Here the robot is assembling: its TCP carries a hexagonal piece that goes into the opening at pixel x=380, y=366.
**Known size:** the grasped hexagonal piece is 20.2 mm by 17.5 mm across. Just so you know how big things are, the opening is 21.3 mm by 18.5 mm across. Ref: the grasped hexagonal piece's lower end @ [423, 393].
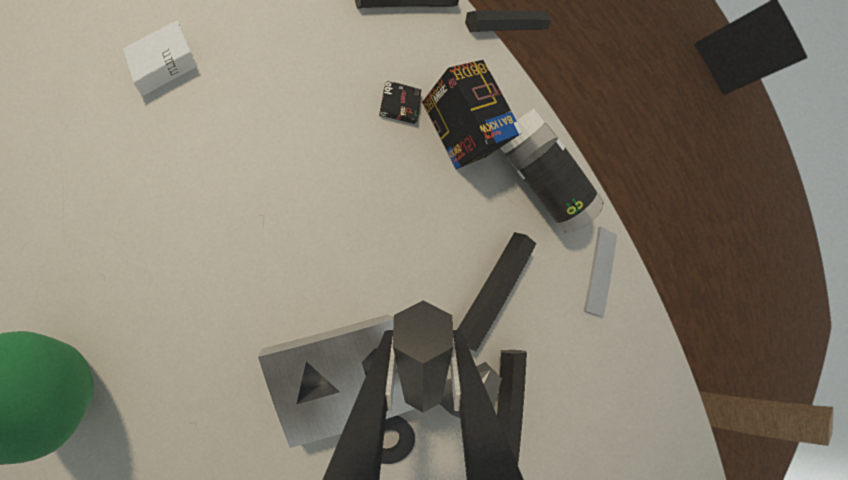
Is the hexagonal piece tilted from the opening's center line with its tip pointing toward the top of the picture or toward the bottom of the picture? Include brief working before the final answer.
Tip at [423, 393]
50 mm back along its center line: [423, 363]
If it were straight, that would be at [467, 424]
The difference has a component of 60.0 px toward the top of the picture
At about 2.55 px/mm, that's 60.0 / 2.55 = 23.5 mm
Its rear end leans asin(23.5 / 50) = 28° that way, so its tip points toward the bottom of the picture
Answer: down

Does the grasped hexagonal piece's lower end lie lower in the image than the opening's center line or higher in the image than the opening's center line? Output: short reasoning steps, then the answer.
Tip at [423, 393], opening at [380, 366]
Gap along the axis ≈ 25.0 mm
Pushed straight in, it lands at [408, 381]
Its miss has a component of 16.9 px toward the bottom of the picture
Scale that way ≈ 1.77 px/mm
Offset = 16.9 / 1.77 = 9.5 mm
Answer: lower

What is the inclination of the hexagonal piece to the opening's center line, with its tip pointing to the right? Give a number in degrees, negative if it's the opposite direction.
17

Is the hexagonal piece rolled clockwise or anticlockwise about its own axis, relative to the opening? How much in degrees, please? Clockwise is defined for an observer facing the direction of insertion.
clockwise, 20°

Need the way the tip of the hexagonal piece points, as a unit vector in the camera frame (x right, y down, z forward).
[0.00, 0.60, 0.80]
